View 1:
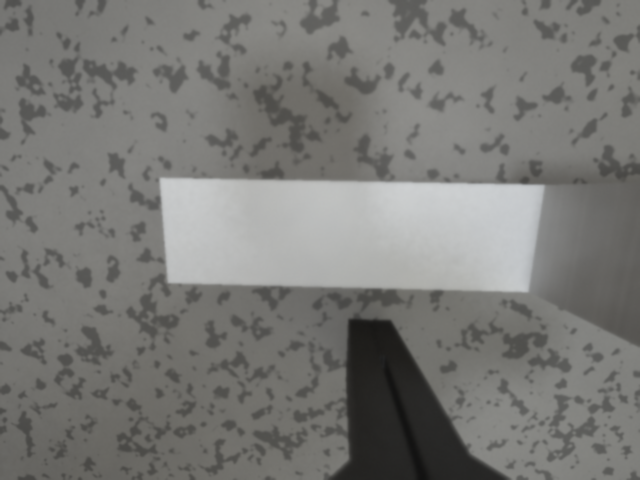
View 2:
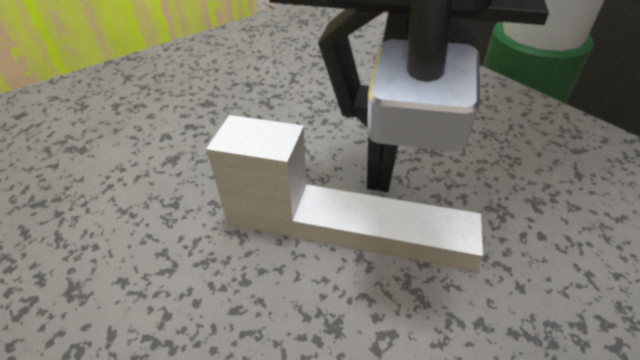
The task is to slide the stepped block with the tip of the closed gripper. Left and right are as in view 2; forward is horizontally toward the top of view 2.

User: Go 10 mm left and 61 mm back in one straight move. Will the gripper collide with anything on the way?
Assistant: Yes.
